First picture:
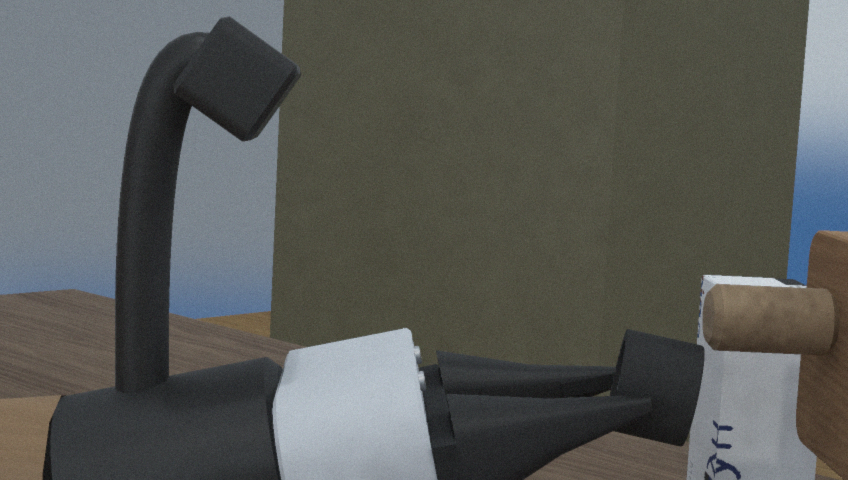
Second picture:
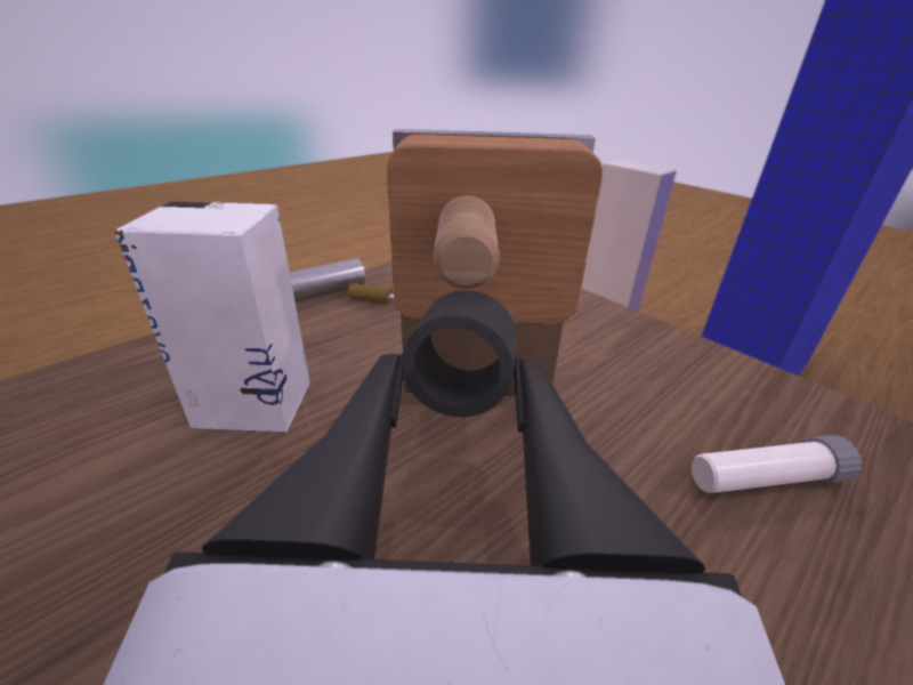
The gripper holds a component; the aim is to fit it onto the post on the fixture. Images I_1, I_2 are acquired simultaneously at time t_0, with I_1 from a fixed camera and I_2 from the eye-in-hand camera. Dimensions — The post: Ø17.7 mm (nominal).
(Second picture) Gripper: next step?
Tilt the component's rear end 8° to the right and 9° further from the camera, pivoting on its leading end. Shift the component 21 mm nearer to the camera. Then guide it straight on.
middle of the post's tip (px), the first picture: [708, 316]
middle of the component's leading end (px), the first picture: [692, 396]
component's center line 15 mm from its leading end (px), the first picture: [636, 383]
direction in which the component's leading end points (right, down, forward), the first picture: [0.97, 0.22, -0.08]
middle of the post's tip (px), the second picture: [466, 261]
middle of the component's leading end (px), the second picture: [467, 336]
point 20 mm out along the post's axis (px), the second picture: [465, 296]
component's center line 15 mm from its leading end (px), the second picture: [459, 359]
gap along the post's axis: 3 mm
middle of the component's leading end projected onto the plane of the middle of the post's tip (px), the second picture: [467, 331]
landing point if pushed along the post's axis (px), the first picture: [703, 396]
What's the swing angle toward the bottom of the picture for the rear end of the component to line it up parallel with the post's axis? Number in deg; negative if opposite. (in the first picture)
10
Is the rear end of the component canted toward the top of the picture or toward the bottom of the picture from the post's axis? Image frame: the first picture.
up
